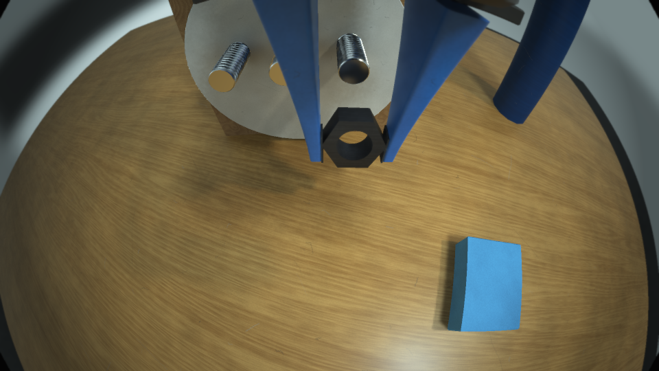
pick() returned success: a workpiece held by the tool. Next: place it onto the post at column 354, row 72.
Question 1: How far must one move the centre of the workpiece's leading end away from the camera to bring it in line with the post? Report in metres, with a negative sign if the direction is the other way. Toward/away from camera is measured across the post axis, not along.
-0.0218
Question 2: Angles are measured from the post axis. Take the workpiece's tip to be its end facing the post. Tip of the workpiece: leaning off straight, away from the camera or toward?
Away
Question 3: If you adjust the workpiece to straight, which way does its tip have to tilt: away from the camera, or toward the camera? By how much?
Toward the camera, 14 degrees
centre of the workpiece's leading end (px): (352, 130)
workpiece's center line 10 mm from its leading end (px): (353, 141)
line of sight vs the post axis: 32°
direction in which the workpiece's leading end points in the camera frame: [0.01, -0.72, 0.70]
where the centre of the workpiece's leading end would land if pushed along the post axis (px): (350, 106)
